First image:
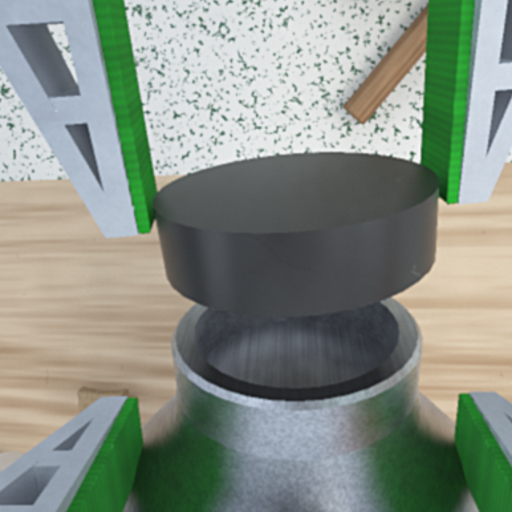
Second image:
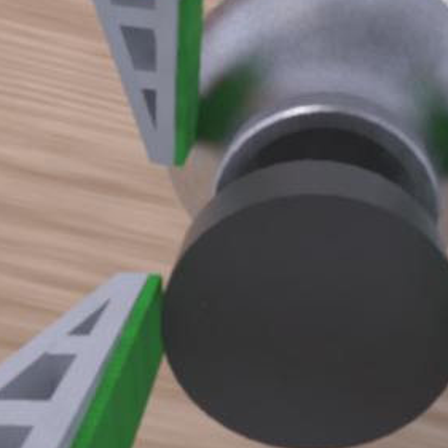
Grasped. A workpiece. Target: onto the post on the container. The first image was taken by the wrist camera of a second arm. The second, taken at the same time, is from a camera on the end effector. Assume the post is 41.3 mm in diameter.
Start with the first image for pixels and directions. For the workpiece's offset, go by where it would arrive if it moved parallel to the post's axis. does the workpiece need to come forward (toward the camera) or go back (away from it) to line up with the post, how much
forward, 7.8 mm

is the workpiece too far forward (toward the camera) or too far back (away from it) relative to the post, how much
too far back, 7.8 mm

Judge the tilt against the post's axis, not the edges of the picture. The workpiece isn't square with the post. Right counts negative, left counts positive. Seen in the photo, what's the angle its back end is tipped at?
3°
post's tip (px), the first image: (296, 324)
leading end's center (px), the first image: (299, 252)
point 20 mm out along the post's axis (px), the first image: (294, 209)
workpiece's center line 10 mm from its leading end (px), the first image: (295, 196)
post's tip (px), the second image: (324, 218)
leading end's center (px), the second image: (312, 286)
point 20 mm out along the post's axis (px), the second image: (320, 280)
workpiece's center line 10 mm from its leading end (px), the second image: (312, 323)
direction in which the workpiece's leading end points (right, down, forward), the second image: [0.02, -0.33, 0.94]
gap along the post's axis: 9.7 mm
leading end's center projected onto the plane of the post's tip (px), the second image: (314, 256)
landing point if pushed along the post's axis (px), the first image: (299, 302)
